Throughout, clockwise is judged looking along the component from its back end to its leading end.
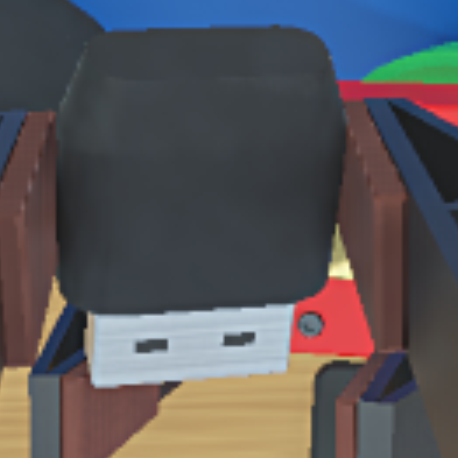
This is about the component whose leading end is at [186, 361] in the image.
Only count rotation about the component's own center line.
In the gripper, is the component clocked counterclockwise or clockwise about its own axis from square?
Counterclockwise
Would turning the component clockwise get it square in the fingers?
Yes
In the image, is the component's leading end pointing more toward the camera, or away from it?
Away
